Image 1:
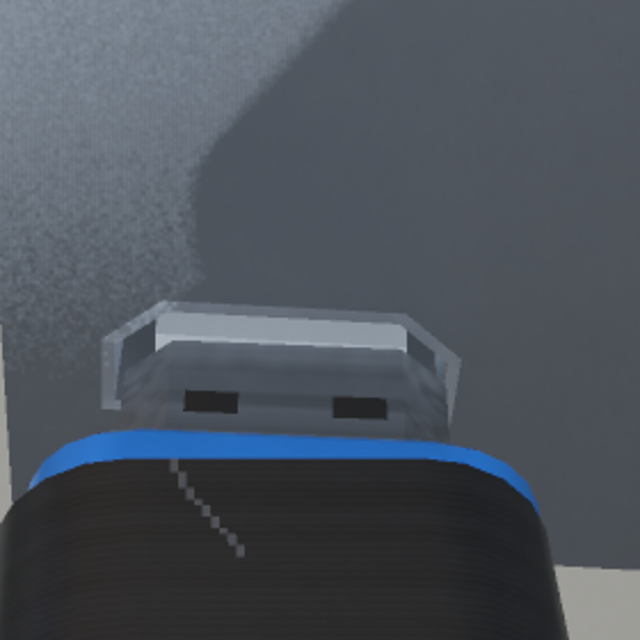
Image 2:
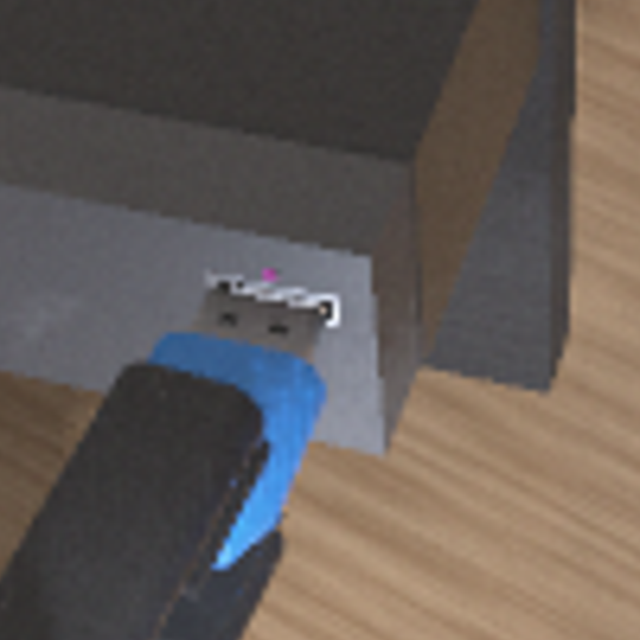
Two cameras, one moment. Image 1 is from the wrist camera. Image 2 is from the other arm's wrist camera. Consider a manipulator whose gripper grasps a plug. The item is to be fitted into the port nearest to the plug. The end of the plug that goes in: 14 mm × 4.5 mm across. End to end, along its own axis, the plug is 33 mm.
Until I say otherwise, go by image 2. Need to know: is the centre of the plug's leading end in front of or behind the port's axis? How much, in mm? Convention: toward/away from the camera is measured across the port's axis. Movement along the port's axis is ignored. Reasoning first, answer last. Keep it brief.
Image 2: tip at [268, 309], port at [274, 303]
Image 1: tip at [284, 381], port at [279, 363]
Let g be the gap along the axis, d the offset away from image 2's camera, and s the offset to the right in image 2
s ≈ -0.3 mm
In image 2 it looks 0.8 mm out along the axis: 0.81 g + 0.59 d = 0.8
In image 1 it looks 0.8 mm out along the axis: 0.63 g - 0.72 d - 0.28 s = 0.8
Solving: g = 1.0 mm, d = -0.1 mm
Answer: 0.1 mm in front
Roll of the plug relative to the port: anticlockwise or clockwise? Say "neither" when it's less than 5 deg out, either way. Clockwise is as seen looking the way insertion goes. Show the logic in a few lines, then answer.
Across its tip, its midline runs from [213, 297] to [325, 320]
Matched to the port, that would run from [212, 297] to [325, 321]
So it's rolled about 1° anticlockwise
Answer: neither
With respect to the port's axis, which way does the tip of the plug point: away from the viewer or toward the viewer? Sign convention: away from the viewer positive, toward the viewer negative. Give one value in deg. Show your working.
If it were straight, the plug would be seen about 54° from end-on
It's seen about 55° from end-on
Its tail end leans 55 - 54 = 1° away from the viewer, so its tip points toward the viewer
Answer: -1
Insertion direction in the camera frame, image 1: [0.07, -0.71, 0.70]
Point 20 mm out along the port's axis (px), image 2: [214, 437]
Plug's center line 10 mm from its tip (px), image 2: [239, 374]
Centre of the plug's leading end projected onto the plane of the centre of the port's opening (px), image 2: [271, 302]
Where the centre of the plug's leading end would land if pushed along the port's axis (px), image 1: [285, 366]
